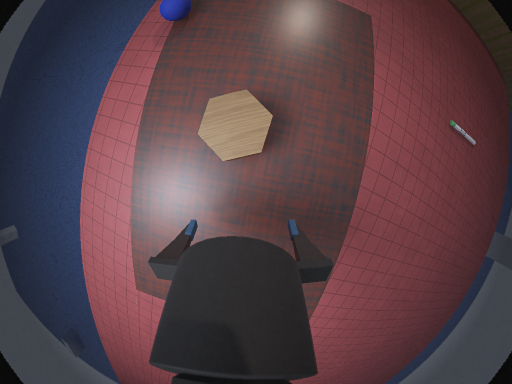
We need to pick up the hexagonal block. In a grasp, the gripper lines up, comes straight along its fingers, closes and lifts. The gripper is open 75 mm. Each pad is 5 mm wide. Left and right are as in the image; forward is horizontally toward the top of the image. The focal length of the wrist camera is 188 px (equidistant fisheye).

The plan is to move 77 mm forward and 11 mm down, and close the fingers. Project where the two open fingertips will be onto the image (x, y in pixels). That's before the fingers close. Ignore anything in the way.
(198, 130) and (287, 129)

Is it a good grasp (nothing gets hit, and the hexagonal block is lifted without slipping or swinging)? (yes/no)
yes
